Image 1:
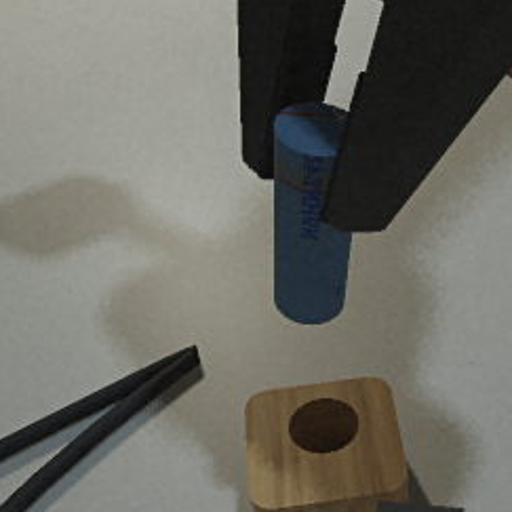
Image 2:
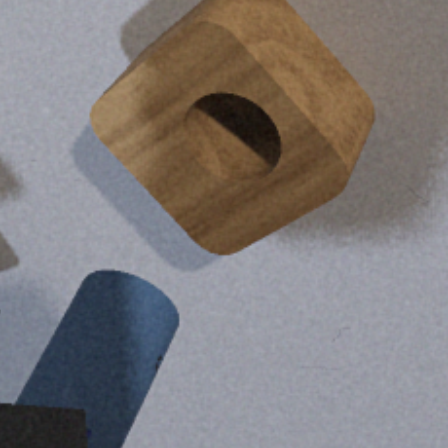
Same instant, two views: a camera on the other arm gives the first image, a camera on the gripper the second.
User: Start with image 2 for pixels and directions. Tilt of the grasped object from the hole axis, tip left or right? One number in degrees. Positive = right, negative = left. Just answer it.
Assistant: -7
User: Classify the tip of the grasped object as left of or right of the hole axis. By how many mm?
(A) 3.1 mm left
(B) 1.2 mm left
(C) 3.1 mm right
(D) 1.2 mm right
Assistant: D
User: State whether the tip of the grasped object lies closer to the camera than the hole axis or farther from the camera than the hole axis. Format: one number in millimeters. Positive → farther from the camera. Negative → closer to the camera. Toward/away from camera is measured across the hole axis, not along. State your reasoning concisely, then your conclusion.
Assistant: Image 2: tip at (129, 305), hole at (231, 138)
Image 1: tip at (309, 298), hole at (323, 425)
Let g be the gap along the axis, d the offset away from image 2's camera, and s the offset to the right in image 2
s ≈ 1.2 mm
In image 2 it looks 25.6 mm out along the axis: 0.63 g + 0.78 d = 25.6
In image 1 it looks 25.4 mm out along the axis: 0.63 g - 0.75 d + 0.22 s = 25.4
Solving: g = 40.3 mm, d = 0.3 mm
Answer: +0.3
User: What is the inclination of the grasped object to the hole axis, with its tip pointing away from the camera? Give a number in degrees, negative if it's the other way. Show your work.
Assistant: If it were straight, the grasped object would be seen about 50° from end-on
It's seen about 58° from end-on
Its rear end leans 58 - 50 = 8° farther from the camera, so its tip points closer to the camera
Answer: -8
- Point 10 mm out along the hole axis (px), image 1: (319, 398)
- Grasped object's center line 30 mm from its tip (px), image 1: (316, 172)
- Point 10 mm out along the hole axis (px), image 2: (209, 172)
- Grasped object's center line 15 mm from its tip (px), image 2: (83, 396)
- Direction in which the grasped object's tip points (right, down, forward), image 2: [0.43, -0.65, 0.62]
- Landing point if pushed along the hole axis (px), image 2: (236, 144)
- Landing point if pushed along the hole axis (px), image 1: (328, 424)
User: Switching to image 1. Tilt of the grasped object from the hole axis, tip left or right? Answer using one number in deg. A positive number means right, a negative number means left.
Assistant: -8
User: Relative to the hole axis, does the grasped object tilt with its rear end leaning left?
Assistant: No
